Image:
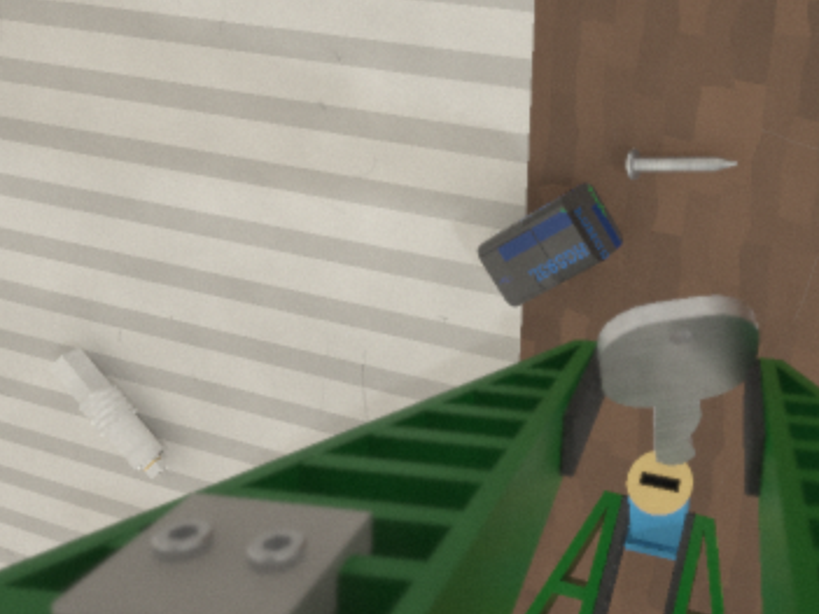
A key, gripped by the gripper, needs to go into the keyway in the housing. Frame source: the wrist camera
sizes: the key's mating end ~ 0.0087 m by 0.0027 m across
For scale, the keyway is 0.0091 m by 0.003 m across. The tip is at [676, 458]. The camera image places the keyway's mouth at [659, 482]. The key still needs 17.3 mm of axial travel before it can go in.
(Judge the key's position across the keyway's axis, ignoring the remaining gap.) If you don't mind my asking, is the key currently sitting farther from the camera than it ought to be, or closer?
closer
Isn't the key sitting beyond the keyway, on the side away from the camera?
No
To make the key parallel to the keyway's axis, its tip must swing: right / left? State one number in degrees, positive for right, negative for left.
0
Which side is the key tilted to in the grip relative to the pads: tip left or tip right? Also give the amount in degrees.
1° right
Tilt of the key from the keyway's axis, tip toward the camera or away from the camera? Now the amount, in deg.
0°
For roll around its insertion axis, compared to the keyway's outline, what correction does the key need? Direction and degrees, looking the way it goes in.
Clockwise 22°
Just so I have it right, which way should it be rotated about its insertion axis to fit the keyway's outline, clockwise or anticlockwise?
Clockwise
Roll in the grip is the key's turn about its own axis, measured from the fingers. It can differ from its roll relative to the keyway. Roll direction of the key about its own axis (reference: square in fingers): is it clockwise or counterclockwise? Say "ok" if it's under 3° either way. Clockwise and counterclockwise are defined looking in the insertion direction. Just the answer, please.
counterclockwise
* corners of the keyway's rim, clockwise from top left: [641, 471], [681, 479], [678, 492], [638, 484]
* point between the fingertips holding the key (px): [676, 374]
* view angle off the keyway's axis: 23°
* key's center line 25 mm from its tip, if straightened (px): [677, 398]
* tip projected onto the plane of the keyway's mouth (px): [675, 493]
